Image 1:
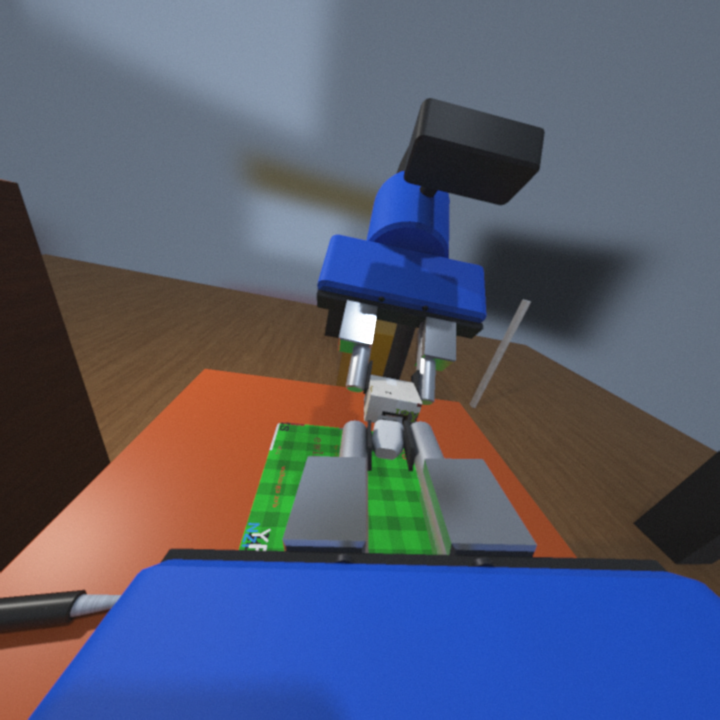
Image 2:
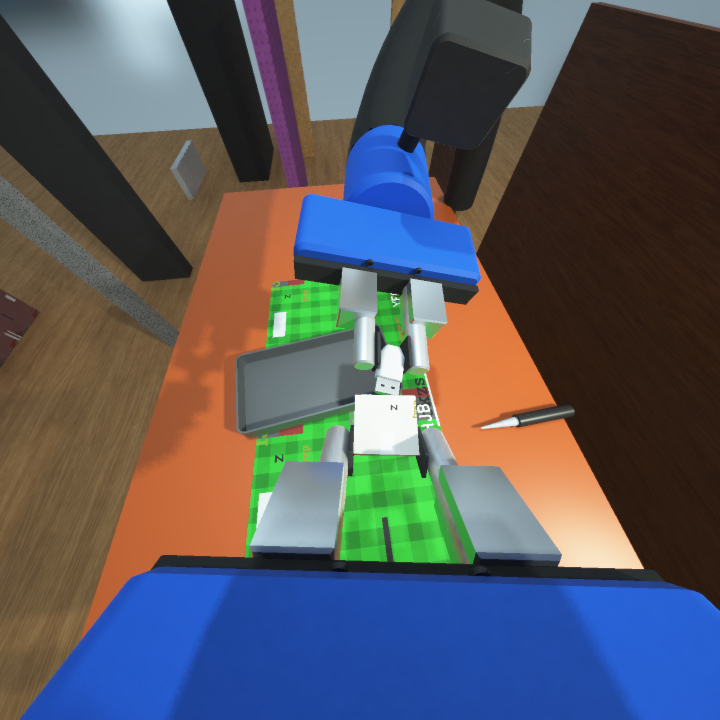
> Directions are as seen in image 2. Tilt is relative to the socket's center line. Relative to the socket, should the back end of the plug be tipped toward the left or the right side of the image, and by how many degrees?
Toward the left side, 10 degrees
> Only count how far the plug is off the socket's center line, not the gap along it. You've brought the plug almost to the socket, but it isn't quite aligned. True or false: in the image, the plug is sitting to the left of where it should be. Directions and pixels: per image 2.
False
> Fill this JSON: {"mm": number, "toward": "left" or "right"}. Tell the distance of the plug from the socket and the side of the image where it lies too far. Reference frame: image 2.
{"mm": 3.3, "toward": "right"}
